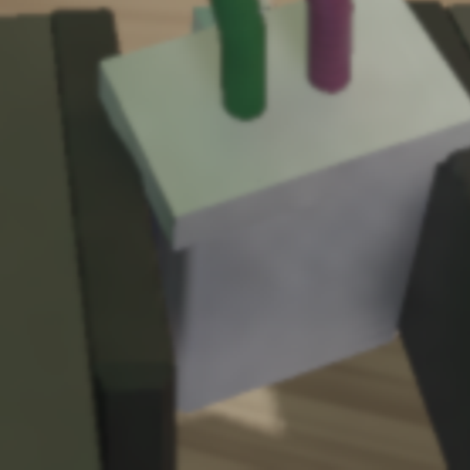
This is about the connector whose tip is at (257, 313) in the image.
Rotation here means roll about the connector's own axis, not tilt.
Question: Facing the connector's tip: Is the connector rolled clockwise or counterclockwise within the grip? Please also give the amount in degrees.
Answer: Clockwise, 18 deg

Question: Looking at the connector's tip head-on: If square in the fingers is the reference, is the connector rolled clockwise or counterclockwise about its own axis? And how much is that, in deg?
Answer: Clockwise, 18 deg

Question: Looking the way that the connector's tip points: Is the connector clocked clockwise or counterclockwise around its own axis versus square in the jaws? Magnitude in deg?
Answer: Counterclockwise, 18 deg
